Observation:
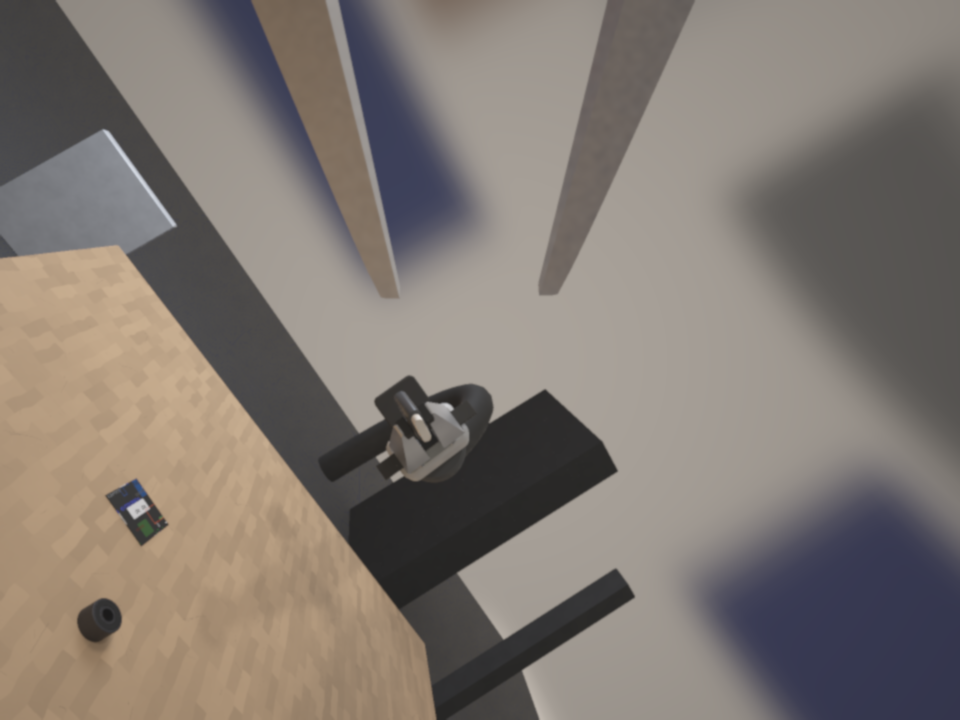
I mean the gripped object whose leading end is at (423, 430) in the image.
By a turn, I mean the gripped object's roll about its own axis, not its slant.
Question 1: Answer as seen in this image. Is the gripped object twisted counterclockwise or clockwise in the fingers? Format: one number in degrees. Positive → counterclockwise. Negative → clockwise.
-6
